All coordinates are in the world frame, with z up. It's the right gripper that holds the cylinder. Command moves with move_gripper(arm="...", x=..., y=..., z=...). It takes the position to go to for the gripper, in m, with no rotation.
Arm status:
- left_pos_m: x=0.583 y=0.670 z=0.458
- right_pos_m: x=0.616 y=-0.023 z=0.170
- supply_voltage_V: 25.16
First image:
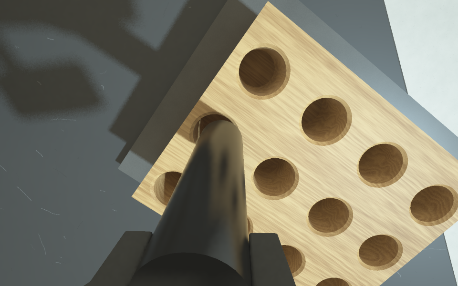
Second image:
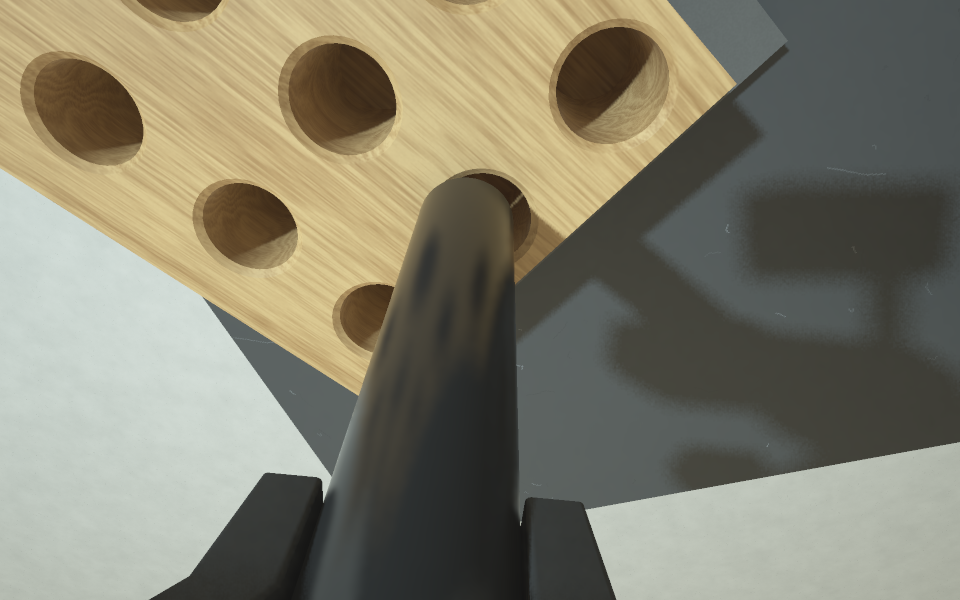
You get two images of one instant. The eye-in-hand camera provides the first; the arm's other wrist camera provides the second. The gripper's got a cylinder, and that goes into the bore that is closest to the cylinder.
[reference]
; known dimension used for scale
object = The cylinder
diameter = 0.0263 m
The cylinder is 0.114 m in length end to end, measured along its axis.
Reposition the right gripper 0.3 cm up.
move_gripper(arm="right", x=0.616, y=-0.023, z=0.173)
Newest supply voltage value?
25.16 V
